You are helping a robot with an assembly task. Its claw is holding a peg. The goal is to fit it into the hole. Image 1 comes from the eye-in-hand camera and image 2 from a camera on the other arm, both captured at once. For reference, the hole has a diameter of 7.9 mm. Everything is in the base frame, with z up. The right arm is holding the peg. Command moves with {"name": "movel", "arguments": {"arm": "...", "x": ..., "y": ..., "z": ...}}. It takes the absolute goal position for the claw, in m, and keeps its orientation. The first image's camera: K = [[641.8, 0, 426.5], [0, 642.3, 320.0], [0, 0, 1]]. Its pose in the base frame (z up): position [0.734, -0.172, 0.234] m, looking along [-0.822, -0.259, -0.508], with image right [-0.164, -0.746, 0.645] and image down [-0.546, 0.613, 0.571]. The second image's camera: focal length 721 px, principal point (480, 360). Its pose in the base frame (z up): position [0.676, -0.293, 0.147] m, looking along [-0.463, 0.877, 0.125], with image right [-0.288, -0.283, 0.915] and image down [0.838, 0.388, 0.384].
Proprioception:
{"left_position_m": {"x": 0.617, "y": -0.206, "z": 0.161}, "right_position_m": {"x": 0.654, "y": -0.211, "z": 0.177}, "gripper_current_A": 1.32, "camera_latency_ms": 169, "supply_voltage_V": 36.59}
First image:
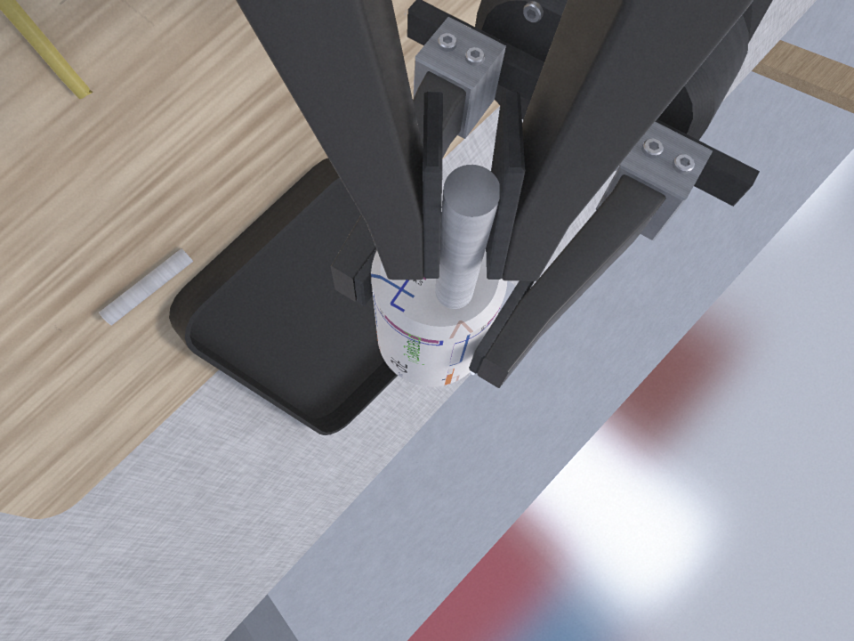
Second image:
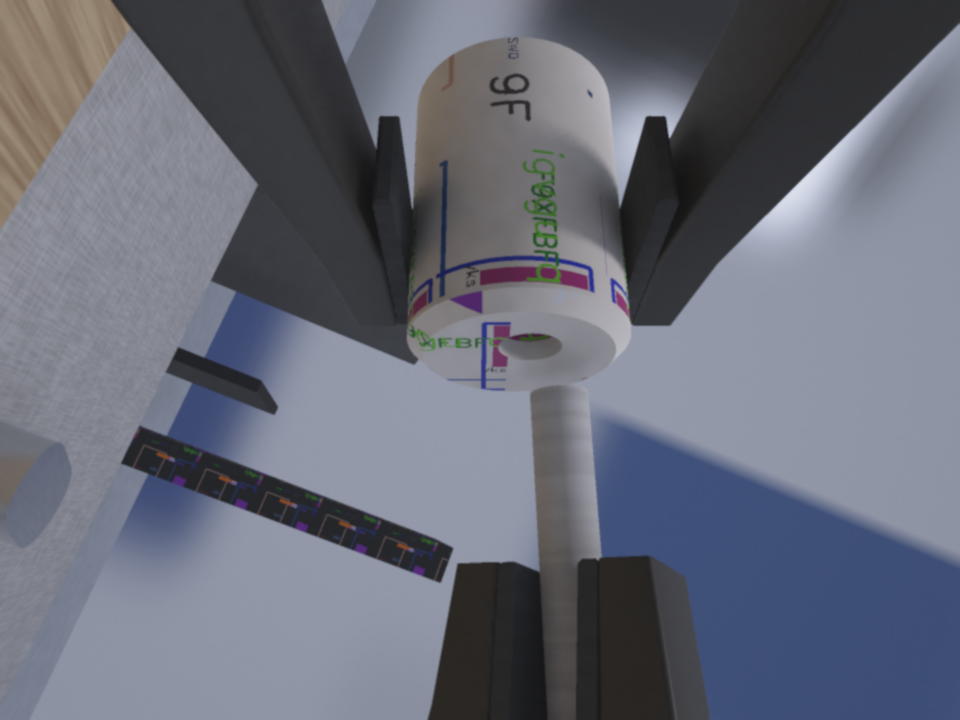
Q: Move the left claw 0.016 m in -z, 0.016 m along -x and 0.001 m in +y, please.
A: {"name": "movel", "arguments": {"arm": "left", "x": 0.601, "y": -0.205, "z": 0.145}}
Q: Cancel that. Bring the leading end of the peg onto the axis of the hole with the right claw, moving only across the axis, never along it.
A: {"name": "movel", "arguments": {"arm": "right", "x": 0.656, "y": -0.216, "z": 0.172}}
